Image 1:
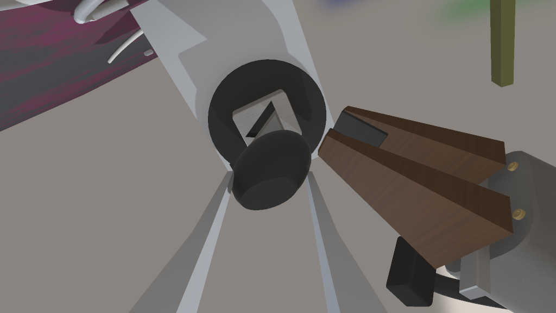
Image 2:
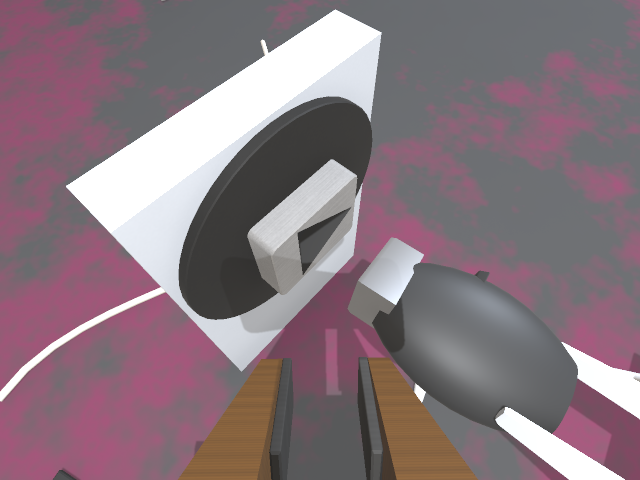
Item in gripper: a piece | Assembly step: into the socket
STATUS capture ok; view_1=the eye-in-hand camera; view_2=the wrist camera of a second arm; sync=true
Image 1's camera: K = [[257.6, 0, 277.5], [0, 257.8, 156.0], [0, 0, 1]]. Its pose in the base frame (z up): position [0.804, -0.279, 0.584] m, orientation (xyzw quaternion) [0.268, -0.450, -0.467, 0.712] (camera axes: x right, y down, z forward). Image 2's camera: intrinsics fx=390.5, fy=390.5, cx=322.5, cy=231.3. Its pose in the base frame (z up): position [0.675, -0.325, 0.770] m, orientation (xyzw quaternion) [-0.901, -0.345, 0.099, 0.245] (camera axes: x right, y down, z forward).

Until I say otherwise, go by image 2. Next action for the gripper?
Tilt the piece's tail end 5.8° toward the bottom of the picture and 7.5° to the near side, pivoting on its leading end. Then push it straight in.

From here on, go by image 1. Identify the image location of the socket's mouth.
(268, 126)

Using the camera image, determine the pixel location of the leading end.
(272, 136)

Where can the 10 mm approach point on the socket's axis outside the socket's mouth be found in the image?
(270, 130)

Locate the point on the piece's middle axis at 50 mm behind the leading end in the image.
(270, 172)

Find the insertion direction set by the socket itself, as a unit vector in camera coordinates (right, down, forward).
[-0.16, -0.42, 0.89]

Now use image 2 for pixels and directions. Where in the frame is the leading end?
(365, 275)

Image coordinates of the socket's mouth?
(318, 238)

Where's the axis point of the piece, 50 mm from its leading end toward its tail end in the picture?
(502, 361)

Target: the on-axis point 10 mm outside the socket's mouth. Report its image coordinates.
(339, 255)

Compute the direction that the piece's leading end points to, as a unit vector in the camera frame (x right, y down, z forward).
[-0.83, -0.52, 0.22]

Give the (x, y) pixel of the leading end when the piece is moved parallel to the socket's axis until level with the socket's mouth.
(318, 238)

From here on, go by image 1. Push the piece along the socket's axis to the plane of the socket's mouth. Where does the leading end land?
(268, 126)
